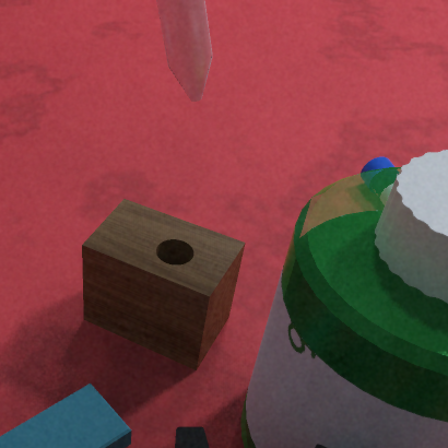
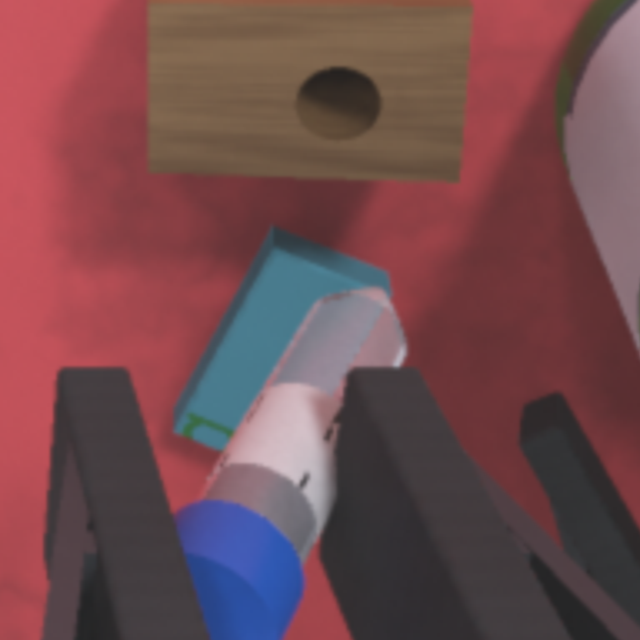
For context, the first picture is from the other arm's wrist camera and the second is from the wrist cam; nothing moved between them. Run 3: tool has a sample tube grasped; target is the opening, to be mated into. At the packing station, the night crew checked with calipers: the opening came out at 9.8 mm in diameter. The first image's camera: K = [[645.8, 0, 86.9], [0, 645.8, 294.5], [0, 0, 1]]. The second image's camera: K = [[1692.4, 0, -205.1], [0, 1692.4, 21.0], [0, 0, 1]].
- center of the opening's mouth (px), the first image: [174, 252]
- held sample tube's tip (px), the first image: [196, 99]
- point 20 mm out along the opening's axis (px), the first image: [182, 190]
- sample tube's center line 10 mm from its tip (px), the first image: [188, 51]
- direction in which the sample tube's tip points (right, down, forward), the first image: [0.25, 0.80, 0.55]
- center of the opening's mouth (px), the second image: [338, 104]
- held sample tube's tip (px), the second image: [375, 298]
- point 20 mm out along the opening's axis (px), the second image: [349, 181]
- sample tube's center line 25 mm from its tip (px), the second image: [304, 428]
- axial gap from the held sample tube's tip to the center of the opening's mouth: 44.0 mm
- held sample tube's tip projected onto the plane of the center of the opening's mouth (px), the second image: [345, 104]
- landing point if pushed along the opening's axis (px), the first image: [177, 253]
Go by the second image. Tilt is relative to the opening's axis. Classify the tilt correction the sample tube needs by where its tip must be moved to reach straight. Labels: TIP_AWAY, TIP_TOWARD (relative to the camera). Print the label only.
TIP_TOWARD
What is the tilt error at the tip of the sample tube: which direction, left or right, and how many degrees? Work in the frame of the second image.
Right, 17°
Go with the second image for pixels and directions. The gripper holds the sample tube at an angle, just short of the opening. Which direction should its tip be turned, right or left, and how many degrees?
Left, 17 degrees
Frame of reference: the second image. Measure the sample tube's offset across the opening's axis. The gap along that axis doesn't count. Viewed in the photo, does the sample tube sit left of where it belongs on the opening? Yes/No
No
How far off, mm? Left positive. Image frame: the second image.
-0.8 mm
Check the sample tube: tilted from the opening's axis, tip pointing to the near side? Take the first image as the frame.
yes
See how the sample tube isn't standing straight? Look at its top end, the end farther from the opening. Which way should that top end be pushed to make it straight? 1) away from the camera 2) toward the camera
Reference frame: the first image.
2
